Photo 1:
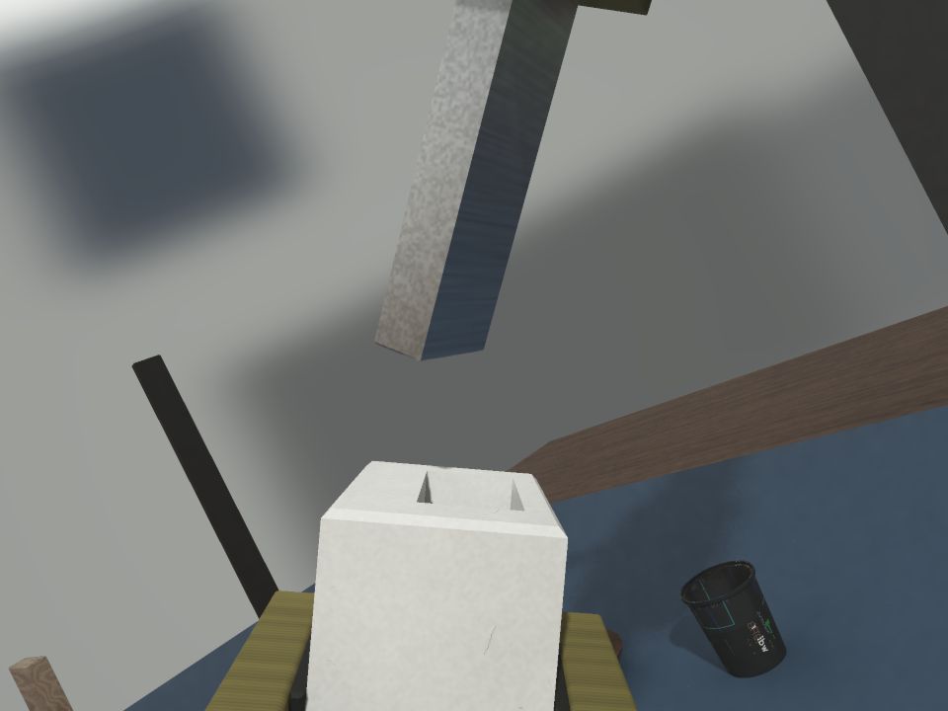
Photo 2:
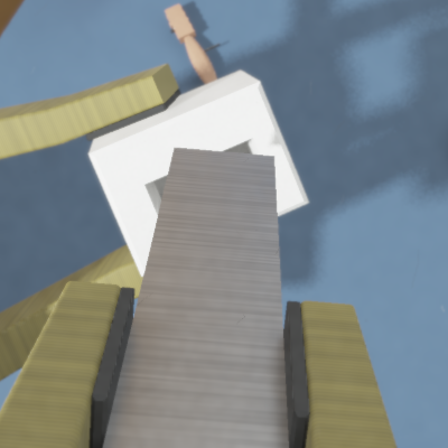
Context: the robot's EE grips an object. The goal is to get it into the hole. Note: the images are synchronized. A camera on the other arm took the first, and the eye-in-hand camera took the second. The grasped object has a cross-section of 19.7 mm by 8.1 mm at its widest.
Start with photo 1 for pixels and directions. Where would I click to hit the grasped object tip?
(431, 347)
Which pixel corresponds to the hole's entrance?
(470, 488)
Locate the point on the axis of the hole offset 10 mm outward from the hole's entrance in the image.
(475, 421)
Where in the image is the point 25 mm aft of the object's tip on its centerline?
(473, 186)
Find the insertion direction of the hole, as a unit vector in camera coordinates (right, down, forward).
[-0.08, 1.00, 0.01]
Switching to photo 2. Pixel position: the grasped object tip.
(222, 169)
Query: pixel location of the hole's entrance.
(211, 190)
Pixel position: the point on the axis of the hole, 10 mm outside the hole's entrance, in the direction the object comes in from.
(215, 200)
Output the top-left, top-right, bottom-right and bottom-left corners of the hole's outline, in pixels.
(144, 184), (253, 137), (276, 196), (169, 243)
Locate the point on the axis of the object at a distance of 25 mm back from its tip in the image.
(216, 232)
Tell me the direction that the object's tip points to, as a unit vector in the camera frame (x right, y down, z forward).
[0.00, -0.28, 0.96]
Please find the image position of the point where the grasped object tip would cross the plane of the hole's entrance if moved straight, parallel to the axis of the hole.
(213, 152)
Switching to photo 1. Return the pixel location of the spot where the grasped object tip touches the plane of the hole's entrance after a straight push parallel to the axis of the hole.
(420, 479)
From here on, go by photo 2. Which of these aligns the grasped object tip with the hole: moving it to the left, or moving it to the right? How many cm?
0.05 cm left
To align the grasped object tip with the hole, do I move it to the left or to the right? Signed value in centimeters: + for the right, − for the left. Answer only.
-0.05
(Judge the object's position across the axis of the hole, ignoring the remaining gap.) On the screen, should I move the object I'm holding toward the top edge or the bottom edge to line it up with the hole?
bottom
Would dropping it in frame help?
Yes
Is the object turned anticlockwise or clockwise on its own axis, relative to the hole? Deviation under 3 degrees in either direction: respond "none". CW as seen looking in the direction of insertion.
clockwise
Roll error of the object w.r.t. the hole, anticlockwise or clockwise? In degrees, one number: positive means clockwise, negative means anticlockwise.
26.7
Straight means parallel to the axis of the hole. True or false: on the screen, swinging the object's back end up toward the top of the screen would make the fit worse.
False
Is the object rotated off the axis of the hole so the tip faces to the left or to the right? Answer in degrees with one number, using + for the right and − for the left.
7.8
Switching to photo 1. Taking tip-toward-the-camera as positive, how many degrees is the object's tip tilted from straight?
-12.9 degrees
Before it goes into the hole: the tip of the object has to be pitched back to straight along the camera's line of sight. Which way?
Toward the lens
